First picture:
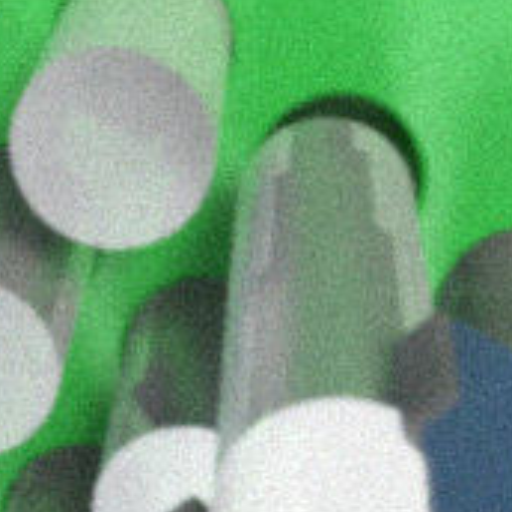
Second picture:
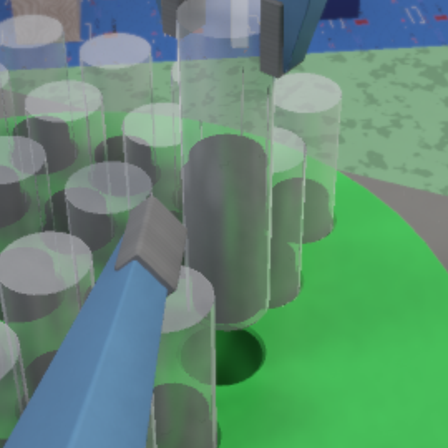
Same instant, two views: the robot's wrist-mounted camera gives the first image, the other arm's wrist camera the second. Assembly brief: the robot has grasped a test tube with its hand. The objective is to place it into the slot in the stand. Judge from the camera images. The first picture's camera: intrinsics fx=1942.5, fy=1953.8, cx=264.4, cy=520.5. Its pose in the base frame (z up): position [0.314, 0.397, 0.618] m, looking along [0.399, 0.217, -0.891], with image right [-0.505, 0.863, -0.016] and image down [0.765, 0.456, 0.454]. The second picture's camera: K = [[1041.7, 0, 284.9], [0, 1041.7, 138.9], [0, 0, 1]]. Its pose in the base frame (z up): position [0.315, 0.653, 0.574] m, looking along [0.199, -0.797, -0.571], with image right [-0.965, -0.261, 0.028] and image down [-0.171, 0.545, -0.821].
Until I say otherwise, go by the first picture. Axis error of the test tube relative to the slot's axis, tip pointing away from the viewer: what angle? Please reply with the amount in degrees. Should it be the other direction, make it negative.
0

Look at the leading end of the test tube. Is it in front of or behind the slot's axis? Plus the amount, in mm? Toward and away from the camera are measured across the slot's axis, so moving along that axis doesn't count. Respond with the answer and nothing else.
in front, 2.5 mm

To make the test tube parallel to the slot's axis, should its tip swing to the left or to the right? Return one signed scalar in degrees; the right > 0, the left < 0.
0

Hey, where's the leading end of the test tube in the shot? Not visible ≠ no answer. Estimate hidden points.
[325, 202]

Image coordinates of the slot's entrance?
[338, 181]

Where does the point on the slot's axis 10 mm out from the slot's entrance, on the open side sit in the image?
[339, 202]

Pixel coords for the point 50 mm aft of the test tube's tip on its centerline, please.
[331, 339]

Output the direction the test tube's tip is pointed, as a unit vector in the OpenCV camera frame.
[0.02, -0.45, 0.89]

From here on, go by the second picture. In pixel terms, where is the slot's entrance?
[221, 352]

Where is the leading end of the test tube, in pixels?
[227, 303]

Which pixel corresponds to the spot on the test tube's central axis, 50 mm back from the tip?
[227, 164]

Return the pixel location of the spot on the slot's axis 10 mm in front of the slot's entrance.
[221, 328]

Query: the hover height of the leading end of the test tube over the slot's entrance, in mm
17.4 mm

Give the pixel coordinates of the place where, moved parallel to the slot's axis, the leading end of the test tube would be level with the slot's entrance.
[228, 345]

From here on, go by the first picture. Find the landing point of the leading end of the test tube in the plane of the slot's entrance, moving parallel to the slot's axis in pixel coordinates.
[324, 165]
